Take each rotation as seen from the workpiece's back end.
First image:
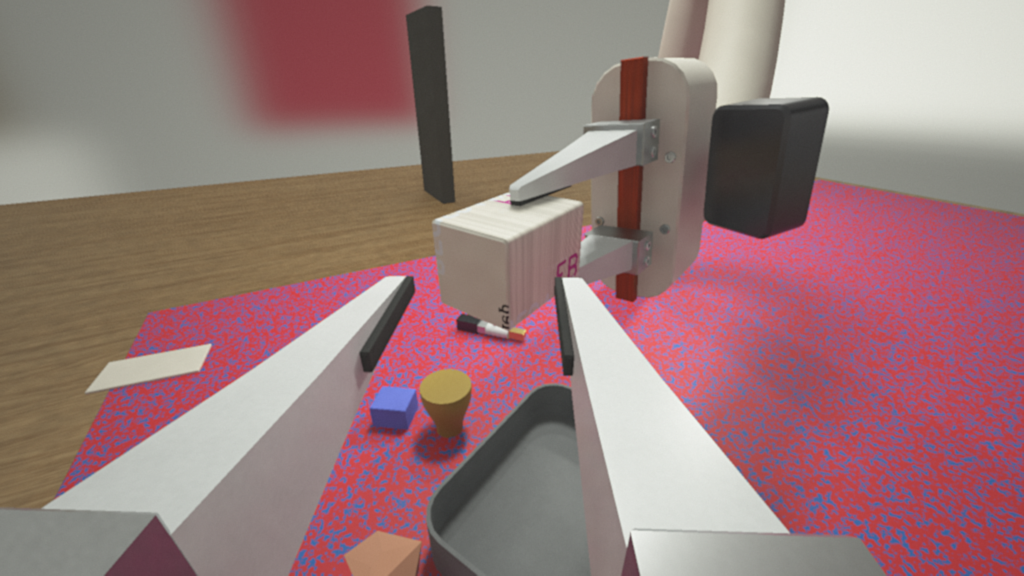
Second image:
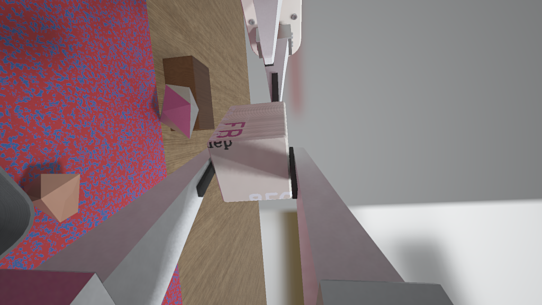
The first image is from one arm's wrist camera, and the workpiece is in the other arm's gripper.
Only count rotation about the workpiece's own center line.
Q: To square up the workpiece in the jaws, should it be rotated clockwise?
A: yes
